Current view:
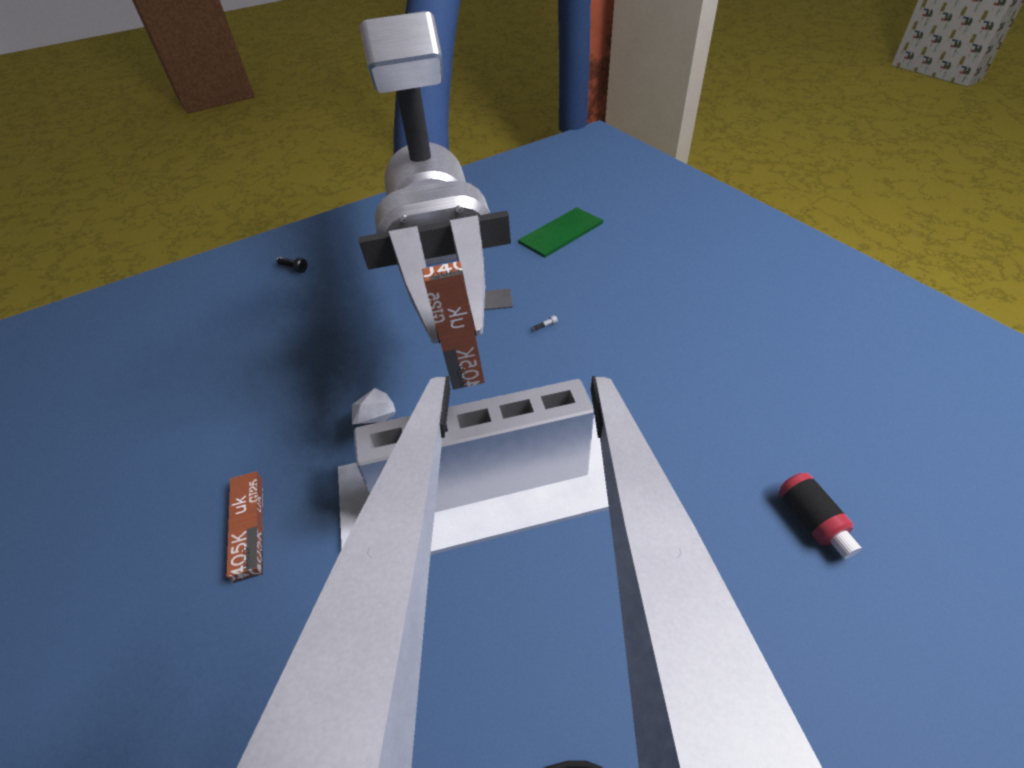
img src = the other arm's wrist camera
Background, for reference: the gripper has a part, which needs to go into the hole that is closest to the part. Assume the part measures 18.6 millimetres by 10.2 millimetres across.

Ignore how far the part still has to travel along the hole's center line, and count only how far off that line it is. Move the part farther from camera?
No

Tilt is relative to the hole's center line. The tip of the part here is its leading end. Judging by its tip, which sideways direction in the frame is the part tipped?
Right
